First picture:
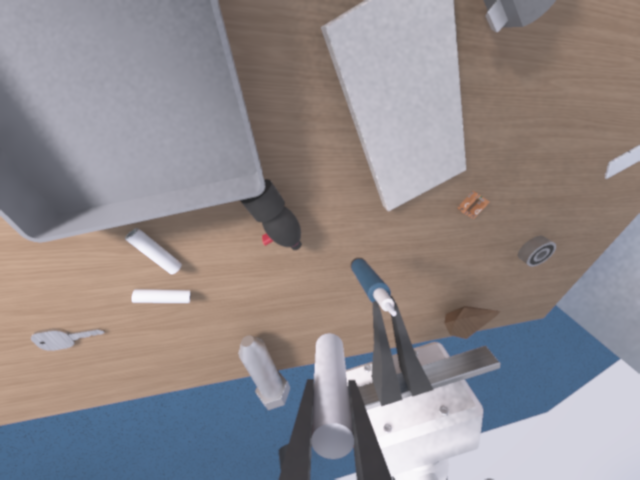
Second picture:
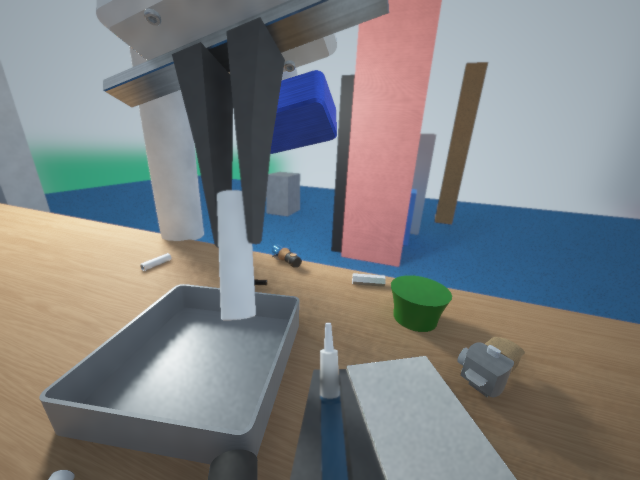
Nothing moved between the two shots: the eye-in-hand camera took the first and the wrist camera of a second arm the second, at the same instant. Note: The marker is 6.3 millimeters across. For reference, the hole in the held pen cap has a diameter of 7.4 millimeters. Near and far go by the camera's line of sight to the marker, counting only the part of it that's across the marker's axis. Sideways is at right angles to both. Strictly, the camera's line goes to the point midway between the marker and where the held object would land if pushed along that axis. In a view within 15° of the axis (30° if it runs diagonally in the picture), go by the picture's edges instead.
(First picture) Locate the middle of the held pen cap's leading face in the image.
(329, 345)
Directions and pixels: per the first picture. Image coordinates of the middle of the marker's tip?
(394, 313)
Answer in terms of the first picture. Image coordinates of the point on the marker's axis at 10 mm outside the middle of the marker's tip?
(402, 325)
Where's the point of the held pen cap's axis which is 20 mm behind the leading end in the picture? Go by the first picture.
(330, 380)
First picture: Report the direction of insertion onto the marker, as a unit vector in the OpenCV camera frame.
[-0.04, -0.16, 0.99]
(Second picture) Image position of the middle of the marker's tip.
(328, 323)
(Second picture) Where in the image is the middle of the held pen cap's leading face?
(238, 317)
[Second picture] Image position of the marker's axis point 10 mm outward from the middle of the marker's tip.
(327, 293)
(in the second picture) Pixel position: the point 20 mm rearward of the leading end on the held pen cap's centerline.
(236, 257)
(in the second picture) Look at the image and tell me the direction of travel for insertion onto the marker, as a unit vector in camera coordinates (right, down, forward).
[0.02, 0.99, -0.16]
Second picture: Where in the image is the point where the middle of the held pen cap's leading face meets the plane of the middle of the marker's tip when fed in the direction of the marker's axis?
(238, 326)
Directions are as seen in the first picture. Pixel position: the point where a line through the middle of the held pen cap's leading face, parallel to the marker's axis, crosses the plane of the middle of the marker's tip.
(328, 341)
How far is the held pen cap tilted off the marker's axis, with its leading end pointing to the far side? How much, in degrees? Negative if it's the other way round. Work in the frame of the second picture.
0
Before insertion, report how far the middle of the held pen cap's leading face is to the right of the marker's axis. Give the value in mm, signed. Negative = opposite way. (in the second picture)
-29.6
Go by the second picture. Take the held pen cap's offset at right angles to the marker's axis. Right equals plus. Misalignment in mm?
-29.6 mm
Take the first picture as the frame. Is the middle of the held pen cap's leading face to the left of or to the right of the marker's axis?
left
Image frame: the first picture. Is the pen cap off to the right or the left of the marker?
It's off to the left.
